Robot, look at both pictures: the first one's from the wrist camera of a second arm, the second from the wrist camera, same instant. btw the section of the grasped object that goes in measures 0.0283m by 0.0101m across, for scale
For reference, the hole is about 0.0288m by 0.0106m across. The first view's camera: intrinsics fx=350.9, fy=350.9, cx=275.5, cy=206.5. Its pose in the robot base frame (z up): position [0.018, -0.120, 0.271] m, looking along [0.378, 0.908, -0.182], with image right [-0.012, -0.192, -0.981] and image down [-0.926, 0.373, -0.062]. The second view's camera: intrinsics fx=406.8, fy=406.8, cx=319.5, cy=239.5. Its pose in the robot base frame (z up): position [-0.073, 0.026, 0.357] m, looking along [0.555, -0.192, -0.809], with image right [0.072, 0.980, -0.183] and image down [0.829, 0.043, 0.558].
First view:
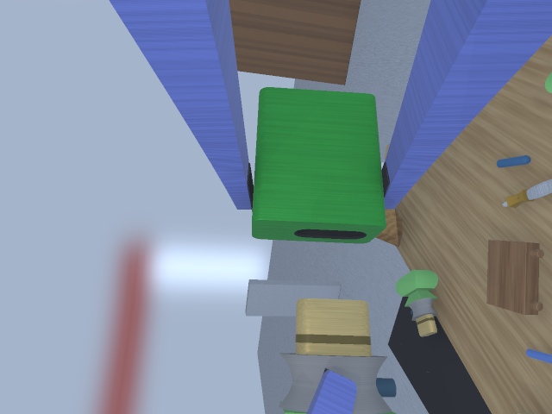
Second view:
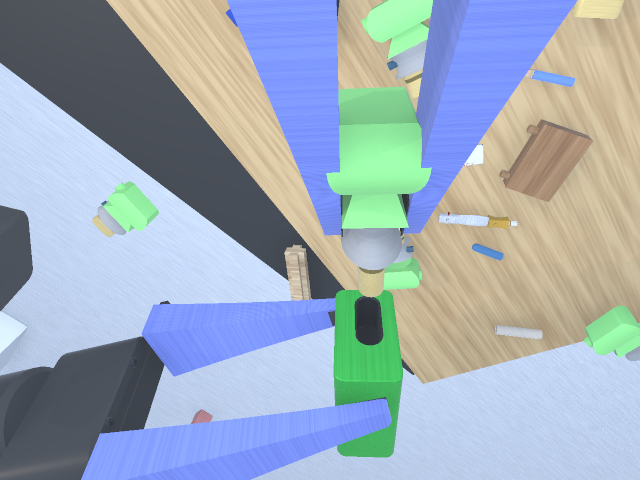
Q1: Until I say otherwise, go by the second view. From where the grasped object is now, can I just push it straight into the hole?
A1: Yes. It's lined up and straight, so slide it straight in.
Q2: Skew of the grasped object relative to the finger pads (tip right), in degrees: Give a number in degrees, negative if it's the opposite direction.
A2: 0
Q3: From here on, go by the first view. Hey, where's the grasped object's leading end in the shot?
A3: [332, 300]
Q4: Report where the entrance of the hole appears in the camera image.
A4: [330, 234]
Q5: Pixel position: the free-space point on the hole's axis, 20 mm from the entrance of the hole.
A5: [331, 282]
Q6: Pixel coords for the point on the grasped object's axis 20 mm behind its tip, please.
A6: [333, 356]
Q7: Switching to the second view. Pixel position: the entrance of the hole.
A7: [368, 319]
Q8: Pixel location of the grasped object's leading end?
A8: [369, 274]
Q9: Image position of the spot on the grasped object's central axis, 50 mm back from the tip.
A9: [373, 166]
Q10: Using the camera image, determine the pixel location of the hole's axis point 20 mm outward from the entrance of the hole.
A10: [369, 286]
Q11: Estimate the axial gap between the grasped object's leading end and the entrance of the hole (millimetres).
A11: 26.9 mm
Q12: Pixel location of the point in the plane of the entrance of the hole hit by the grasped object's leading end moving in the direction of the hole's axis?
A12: [368, 319]
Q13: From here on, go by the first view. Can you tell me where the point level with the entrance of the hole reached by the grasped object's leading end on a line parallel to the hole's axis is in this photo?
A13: [330, 234]
